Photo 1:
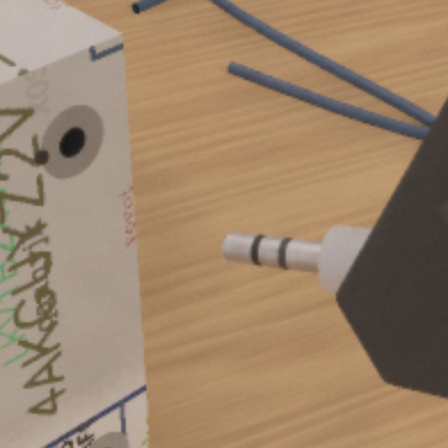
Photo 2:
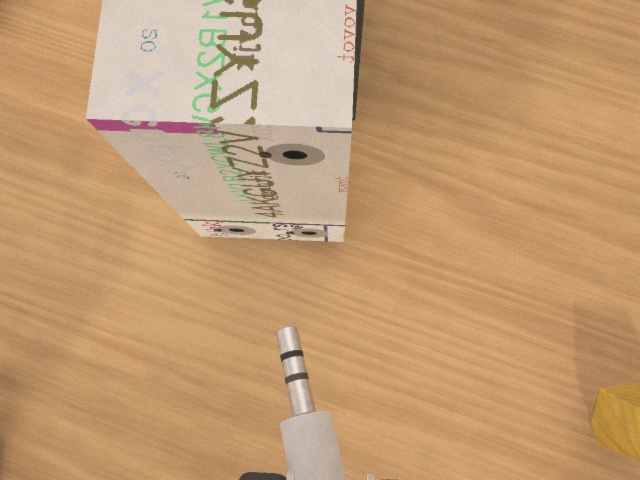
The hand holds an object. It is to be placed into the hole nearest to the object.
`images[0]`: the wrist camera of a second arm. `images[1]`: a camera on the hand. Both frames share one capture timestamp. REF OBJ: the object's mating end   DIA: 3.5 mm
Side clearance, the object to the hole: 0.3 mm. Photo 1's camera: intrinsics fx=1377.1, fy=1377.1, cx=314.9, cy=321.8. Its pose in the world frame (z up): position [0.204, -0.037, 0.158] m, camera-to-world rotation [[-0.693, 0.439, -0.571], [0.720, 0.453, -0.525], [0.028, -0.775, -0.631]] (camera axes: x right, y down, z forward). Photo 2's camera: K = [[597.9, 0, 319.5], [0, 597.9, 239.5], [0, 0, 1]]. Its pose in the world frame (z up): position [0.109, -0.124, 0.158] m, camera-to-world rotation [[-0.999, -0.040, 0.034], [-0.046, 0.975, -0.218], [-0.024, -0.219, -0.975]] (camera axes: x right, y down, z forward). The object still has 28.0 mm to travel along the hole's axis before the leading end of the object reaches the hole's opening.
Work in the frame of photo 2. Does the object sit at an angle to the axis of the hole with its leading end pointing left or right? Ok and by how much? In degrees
15° left

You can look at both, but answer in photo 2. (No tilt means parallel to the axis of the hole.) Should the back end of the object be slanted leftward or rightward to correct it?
It should be slanted leftward.

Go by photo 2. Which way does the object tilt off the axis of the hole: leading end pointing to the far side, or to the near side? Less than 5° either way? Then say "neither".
Far side

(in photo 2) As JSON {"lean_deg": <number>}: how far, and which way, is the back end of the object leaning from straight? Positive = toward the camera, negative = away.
{"lean_deg": 15}

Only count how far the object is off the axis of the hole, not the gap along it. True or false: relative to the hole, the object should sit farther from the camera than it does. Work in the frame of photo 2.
False
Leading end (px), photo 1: (227, 246)
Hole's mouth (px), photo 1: (72, 142)
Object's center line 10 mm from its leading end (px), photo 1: (303, 255)
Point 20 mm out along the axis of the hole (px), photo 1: (180, 208)
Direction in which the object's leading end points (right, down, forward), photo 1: [-0.87, -0.13, 0.48]
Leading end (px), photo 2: (285, 327)
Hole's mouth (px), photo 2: (294, 154)
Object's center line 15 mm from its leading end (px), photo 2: (306, 425)
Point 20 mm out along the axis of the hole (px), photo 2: (287, 275)
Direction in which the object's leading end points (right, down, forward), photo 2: [-0.22, -0.87, 0.43]
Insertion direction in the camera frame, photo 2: [0.05, -0.97, 0.22]
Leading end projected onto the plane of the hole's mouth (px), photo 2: (295, 157)
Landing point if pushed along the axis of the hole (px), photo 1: (73, 151)

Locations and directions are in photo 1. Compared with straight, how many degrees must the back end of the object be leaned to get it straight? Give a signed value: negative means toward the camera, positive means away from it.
-2°

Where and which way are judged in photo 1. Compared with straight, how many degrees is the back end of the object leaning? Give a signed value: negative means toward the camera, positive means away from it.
+2°

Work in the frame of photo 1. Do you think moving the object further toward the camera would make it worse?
No
